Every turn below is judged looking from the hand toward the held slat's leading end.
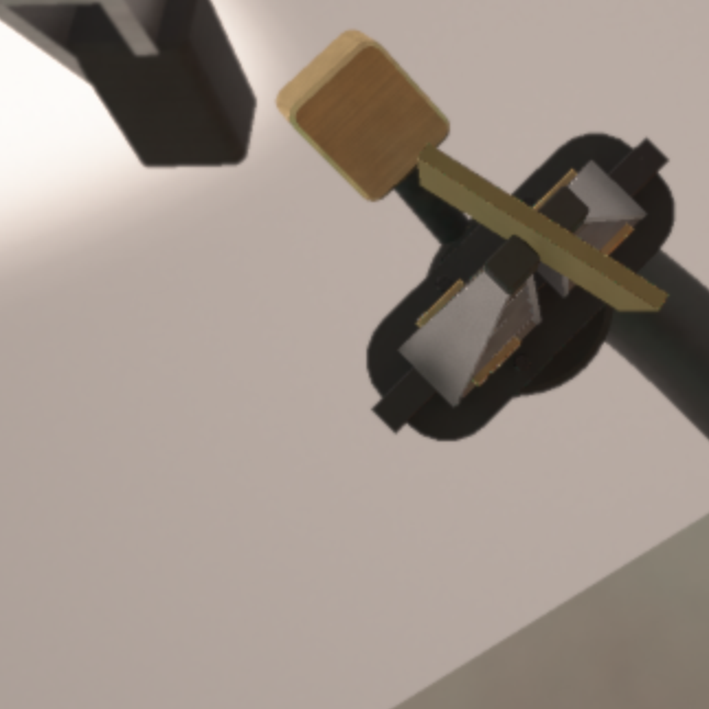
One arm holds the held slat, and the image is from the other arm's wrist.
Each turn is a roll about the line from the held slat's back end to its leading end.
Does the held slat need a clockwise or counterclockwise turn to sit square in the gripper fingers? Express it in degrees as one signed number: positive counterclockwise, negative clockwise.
13
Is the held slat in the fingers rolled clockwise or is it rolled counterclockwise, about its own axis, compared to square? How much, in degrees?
clockwise, 13°
